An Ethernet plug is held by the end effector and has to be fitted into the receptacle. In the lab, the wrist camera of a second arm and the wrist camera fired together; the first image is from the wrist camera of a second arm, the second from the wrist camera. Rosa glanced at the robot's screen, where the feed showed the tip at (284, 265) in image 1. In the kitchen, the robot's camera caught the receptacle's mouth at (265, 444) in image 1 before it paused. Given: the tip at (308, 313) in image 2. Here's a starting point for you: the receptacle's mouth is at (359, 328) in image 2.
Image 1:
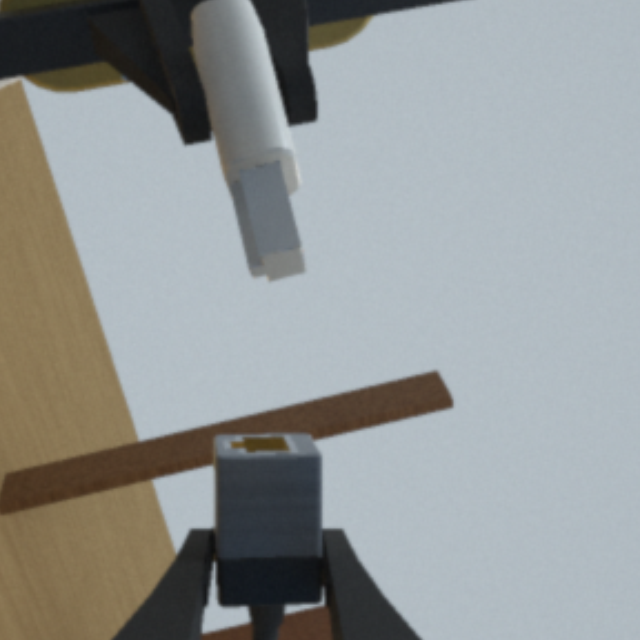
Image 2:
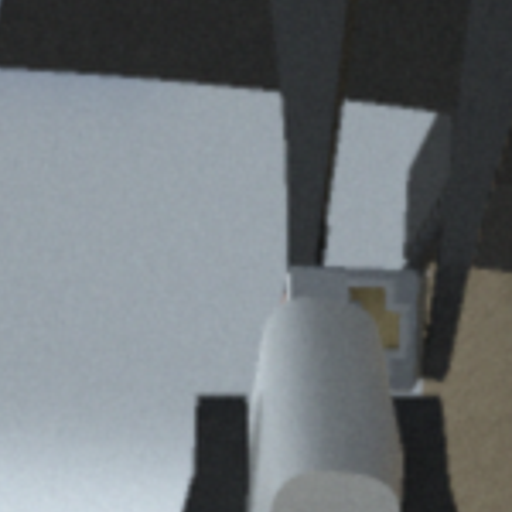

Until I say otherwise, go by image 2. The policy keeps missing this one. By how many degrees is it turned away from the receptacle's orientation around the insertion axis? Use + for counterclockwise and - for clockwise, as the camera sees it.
-9°
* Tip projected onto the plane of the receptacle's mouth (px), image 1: (285, 447)
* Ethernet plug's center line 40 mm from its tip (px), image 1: (231, 51)
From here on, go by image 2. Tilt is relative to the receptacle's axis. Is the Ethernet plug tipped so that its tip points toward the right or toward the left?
Its tip points toward the left.
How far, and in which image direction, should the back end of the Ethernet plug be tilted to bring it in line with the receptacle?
10° to the left
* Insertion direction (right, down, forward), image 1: [0.01, 1.00, 0.10]
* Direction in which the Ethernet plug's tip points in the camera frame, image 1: [0.22, 0.93, -0.30]
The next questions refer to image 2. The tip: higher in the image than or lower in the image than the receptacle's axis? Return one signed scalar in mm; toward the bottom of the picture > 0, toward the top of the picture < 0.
-2.9
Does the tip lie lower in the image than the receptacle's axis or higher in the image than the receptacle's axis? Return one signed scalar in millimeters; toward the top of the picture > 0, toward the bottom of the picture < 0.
2.9
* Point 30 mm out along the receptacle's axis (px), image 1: (264, 259)
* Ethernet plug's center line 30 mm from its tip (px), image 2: (319, 452)
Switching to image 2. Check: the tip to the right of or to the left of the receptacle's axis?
Left
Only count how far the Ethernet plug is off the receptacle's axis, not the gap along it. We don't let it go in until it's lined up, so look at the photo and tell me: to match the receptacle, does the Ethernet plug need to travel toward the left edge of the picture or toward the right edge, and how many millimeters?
Toward the right edge, 2.9 mm
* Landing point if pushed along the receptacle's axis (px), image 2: (339, 308)
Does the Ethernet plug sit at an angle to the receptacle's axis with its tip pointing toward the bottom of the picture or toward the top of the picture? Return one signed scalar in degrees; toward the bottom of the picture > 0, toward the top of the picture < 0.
-24
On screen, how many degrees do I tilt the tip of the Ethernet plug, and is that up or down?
24°, down
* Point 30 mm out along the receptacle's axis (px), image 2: (332, 339)
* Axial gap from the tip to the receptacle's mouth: 29.1 mm
